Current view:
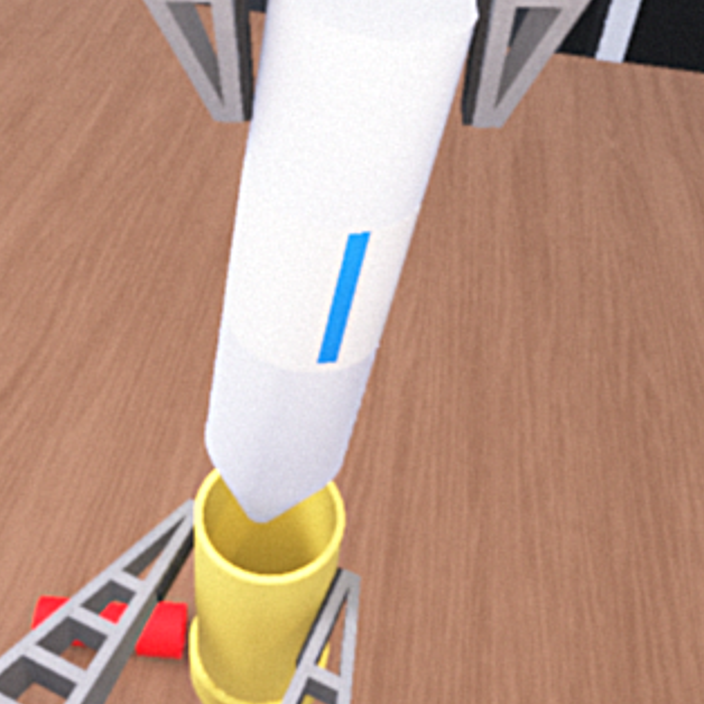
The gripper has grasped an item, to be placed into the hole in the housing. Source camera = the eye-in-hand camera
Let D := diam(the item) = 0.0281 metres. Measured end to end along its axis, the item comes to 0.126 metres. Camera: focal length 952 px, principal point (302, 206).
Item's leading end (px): (260, 508)
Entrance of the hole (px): (269, 512)
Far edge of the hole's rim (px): (273, 455)
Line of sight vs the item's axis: 33°
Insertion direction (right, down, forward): [-0.07, 0.77, 0.64]
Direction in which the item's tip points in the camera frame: [-0.15, 0.76, 0.64]
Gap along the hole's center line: 0.23 cm
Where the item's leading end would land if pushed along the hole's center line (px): (260, 513)
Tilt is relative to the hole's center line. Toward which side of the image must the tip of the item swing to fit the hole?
Right
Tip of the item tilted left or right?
Left
